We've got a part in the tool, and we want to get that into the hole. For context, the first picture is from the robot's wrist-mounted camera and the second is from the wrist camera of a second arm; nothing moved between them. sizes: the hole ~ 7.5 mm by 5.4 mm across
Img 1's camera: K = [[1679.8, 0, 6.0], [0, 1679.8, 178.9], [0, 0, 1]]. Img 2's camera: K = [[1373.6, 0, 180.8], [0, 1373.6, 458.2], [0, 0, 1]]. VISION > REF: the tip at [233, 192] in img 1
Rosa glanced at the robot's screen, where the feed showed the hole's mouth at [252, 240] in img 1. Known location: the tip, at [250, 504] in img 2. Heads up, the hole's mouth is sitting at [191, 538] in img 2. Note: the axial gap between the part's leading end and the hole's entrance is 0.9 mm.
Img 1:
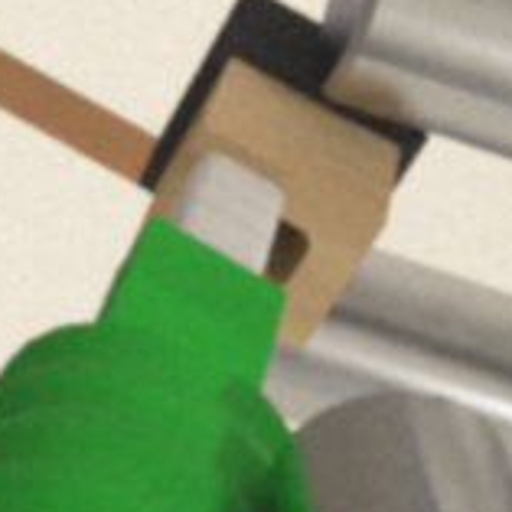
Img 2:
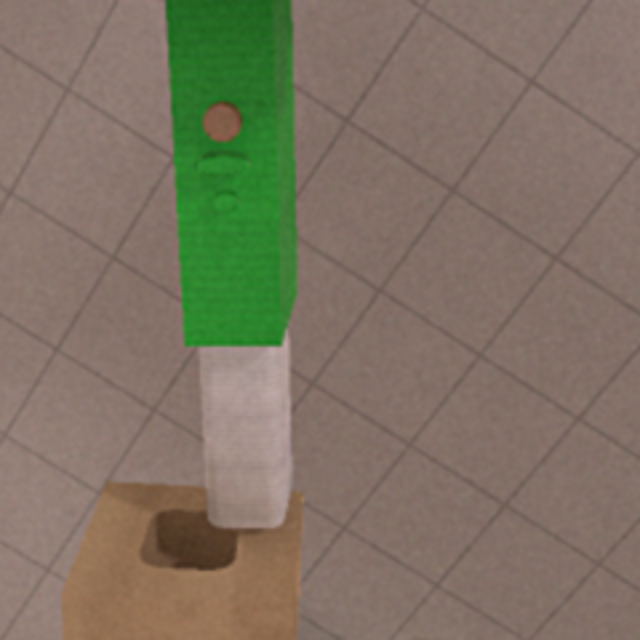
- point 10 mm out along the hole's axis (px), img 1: [230, 311]
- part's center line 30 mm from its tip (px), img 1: [137, 457]
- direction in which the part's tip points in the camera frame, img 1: [0.29, -0.48, 0.83]
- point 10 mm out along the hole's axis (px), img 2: [192, 375]
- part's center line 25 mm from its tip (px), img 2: [235, 71]
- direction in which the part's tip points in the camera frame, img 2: [0.05, 0.91, 0.40]
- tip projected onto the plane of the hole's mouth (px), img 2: [250, 518]
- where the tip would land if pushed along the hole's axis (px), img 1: [235, 186]
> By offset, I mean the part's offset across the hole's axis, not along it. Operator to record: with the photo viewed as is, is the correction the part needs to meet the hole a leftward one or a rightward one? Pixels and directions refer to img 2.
Leftward
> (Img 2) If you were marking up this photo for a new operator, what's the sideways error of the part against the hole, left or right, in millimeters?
Right, 3.4 mm
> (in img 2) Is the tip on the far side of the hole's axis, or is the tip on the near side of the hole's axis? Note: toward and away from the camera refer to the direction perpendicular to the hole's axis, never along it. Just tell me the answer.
far side
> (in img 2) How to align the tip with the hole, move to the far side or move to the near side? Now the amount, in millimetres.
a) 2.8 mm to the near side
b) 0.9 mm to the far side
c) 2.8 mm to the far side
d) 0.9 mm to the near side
a
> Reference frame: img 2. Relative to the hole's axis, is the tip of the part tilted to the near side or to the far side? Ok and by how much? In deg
0°
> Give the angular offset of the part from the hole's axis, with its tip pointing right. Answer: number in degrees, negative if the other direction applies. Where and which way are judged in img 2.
3
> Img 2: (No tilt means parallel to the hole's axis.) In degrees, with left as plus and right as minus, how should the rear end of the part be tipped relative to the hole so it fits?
-3°
